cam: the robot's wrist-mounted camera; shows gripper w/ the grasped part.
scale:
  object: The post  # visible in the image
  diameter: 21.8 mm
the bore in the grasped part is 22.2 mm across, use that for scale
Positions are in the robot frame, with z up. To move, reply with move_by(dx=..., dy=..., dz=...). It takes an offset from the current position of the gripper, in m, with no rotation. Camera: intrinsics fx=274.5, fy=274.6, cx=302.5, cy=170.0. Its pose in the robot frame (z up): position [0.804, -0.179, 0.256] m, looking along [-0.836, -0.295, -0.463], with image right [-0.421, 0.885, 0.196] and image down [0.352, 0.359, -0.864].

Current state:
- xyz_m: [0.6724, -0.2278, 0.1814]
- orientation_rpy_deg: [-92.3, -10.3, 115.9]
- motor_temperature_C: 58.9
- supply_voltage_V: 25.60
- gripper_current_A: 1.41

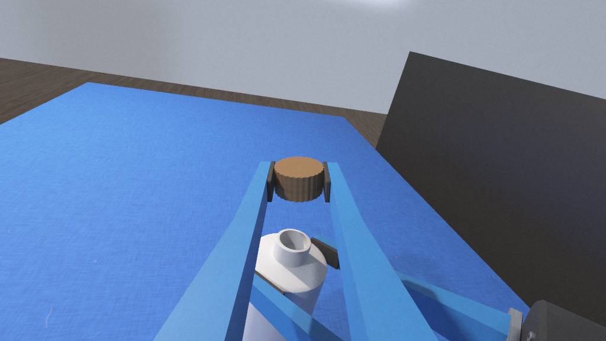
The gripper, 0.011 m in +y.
move_by(dx=0.0000, dy=0.0110, dz=0.0000)

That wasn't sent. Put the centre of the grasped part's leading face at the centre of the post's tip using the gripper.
move_by(dx=0.0047, dy=0.0059, dz=-0.0315)
